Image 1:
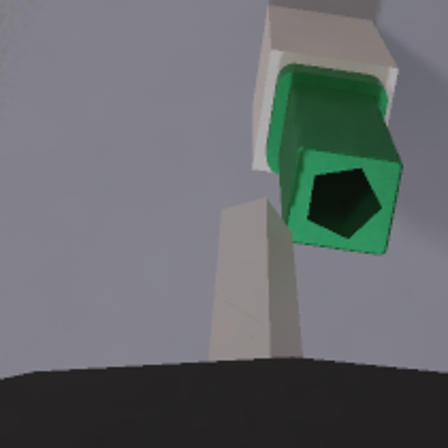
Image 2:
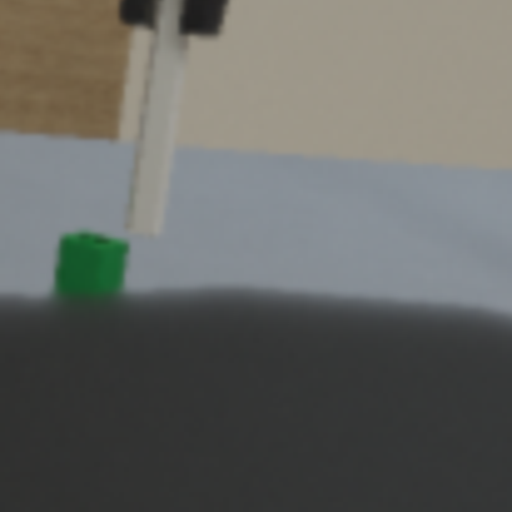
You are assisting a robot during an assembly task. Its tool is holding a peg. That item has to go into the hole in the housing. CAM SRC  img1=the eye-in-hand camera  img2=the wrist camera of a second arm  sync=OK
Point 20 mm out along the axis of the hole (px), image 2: (104, 165)
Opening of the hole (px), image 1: (342, 202)

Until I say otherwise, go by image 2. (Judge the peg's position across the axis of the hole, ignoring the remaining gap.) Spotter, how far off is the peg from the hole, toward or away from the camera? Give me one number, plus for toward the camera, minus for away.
+2 mm

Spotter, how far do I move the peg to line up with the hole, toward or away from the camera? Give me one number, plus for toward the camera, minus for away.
-2 mm
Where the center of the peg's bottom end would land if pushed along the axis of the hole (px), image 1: (253, 222)
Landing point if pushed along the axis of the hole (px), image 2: (140, 246)
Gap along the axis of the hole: 3 mm
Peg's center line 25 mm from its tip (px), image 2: (155, 141)
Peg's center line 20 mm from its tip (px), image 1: (252, 288)
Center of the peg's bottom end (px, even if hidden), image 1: (253, 230)
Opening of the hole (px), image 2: (94, 238)

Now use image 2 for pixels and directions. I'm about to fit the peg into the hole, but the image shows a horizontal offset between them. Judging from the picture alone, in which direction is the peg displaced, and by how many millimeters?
Right, 12 mm.

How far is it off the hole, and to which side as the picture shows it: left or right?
12 mm to the right
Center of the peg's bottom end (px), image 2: (142, 233)
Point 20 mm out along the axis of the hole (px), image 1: (354, 255)

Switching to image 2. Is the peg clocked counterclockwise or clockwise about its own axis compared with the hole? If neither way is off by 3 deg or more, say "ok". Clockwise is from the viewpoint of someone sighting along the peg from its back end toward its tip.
Counterclockwise

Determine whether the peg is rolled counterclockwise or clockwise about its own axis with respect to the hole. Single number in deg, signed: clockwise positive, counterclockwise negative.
-7
